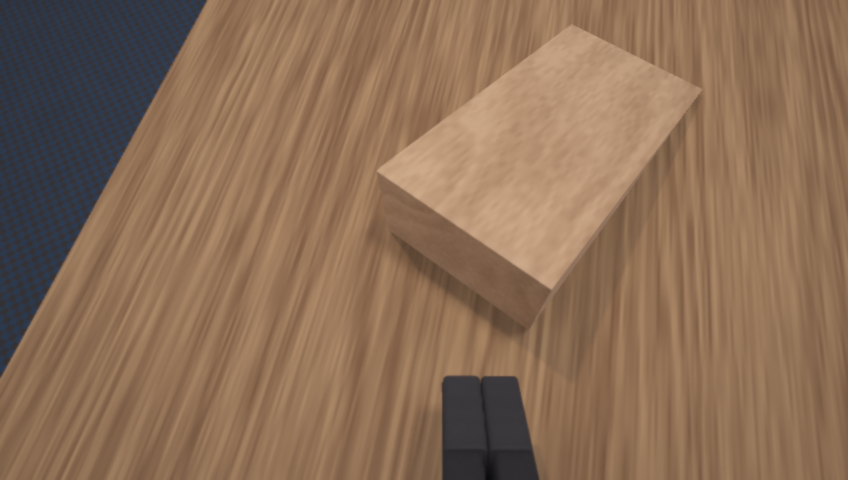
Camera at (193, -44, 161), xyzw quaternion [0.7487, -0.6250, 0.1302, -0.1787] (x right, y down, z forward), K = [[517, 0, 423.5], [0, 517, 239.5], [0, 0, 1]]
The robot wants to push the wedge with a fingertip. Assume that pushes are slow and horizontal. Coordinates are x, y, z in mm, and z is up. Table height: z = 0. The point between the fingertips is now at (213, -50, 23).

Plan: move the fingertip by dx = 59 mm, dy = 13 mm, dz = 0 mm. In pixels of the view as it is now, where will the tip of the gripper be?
(465, 200)

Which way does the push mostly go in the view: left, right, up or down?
up

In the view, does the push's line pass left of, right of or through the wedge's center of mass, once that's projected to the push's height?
Left of it

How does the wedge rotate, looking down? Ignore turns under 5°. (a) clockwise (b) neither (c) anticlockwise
a

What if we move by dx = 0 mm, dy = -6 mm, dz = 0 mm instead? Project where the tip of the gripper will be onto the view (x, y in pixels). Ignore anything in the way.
(501, 410)
